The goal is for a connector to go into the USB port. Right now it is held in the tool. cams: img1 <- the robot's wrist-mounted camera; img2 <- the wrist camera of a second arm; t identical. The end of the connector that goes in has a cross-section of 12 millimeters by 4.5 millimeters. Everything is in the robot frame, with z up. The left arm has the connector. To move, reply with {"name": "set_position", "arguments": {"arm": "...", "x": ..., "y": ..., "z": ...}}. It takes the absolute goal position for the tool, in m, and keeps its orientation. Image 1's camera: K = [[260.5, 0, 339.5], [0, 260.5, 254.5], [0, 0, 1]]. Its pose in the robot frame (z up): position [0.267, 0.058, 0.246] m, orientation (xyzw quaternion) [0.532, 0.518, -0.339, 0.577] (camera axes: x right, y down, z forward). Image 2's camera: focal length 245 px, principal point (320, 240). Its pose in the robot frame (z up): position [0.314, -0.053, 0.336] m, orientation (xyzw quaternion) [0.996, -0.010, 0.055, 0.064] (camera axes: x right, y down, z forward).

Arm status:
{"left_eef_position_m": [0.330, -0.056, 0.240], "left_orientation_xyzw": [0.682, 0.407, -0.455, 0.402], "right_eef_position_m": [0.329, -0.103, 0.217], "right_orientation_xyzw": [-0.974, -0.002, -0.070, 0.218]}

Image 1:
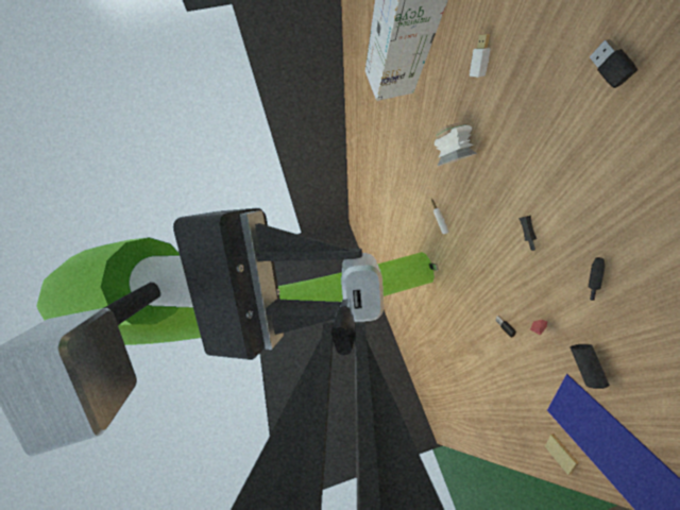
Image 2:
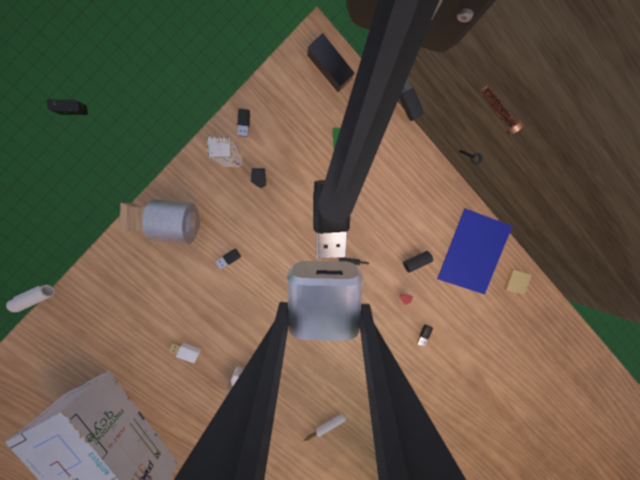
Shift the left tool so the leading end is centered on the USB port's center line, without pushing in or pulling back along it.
{"name": "set_position", "arguments": {"arm": "left", "x": 0.330, "y": -0.055, "z": 0.235}}
